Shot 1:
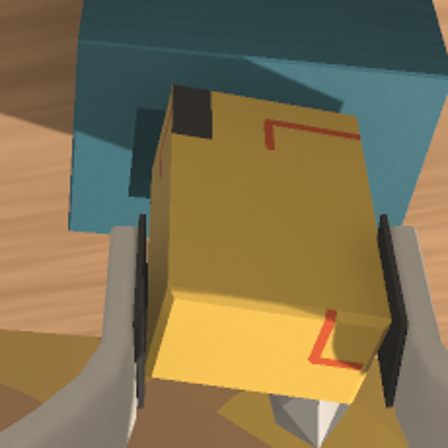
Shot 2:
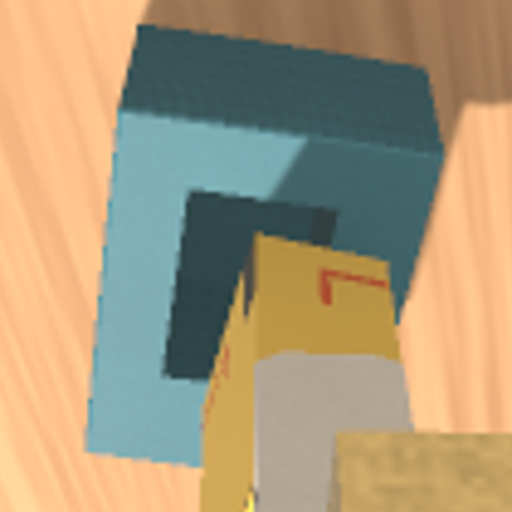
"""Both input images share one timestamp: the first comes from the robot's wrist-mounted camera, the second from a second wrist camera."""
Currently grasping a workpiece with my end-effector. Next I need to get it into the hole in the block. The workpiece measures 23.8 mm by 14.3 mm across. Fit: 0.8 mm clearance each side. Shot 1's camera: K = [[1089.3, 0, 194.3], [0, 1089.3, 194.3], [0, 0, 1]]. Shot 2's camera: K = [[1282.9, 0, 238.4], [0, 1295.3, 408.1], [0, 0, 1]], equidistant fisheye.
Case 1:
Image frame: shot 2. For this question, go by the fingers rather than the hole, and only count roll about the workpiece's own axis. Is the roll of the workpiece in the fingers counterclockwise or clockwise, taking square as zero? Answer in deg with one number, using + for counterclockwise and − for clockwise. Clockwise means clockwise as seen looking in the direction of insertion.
-12

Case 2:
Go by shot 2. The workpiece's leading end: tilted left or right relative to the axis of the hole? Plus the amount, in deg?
left, 2°

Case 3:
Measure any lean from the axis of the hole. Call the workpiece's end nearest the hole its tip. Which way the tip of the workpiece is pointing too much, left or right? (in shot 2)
It points too much to the left.

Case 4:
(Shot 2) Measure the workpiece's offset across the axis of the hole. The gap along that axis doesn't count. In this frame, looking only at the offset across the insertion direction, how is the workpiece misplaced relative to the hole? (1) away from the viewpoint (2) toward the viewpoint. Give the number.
1

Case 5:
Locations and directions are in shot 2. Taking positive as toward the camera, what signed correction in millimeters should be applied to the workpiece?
+3.3 mm

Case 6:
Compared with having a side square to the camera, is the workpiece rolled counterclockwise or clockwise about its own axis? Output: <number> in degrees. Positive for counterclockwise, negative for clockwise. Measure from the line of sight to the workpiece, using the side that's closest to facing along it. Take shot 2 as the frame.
-18

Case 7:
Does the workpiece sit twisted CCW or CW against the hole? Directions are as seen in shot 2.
It sits twisted 5° CW.

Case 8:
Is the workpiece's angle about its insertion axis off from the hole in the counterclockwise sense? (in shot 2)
No.

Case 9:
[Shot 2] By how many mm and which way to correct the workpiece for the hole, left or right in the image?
5.0 mm left
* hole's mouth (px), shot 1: (226, 162)
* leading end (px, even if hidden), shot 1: (251, 139)
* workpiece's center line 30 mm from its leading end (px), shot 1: (262, 310)
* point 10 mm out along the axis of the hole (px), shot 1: (227, 213)
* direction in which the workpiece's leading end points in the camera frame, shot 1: [0.00, -0.66, 0.75]
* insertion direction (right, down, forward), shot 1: [0.00, -0.68, 0.73]
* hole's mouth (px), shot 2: (245, 297)
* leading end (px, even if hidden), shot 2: (290, 330)
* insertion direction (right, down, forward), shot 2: [0.03, -0.66, 0.75]
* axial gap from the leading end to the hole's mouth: 1.4 mm
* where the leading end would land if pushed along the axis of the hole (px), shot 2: (290, 322)
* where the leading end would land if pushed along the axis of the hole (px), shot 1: (251, 133)

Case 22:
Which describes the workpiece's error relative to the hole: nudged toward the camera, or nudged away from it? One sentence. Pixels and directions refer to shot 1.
It's nudged toward the camera.
